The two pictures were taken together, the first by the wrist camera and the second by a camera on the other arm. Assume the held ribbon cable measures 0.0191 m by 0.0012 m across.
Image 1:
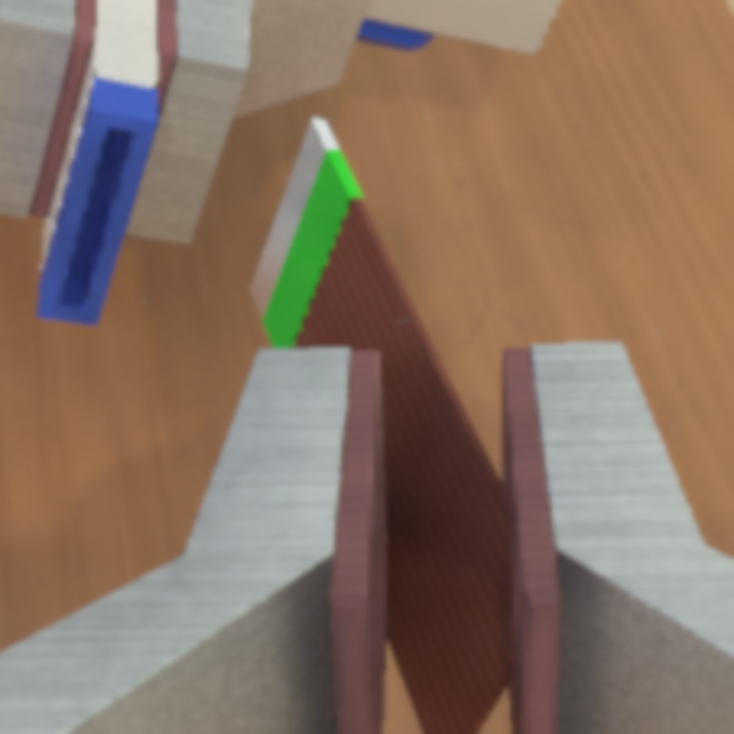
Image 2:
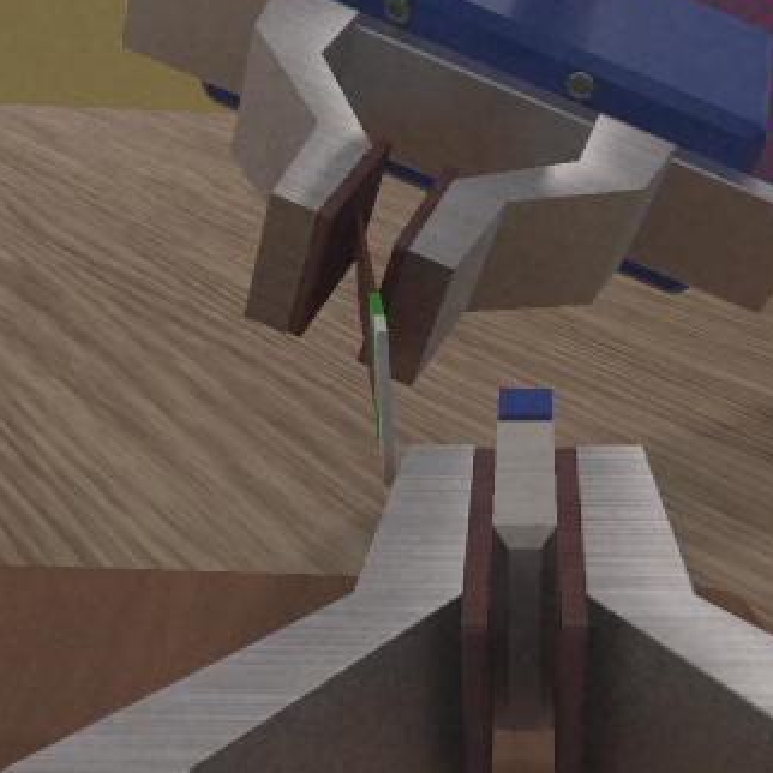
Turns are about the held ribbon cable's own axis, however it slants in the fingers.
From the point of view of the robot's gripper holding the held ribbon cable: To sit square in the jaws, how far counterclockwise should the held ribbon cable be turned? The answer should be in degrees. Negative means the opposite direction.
22
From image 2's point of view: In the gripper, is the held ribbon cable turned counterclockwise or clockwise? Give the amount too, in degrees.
Counterclockwise, 22°
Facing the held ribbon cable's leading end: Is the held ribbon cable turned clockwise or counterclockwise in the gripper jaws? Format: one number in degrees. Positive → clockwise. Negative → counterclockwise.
-22
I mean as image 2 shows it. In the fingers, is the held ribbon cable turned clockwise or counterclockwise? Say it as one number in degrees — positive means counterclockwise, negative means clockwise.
22
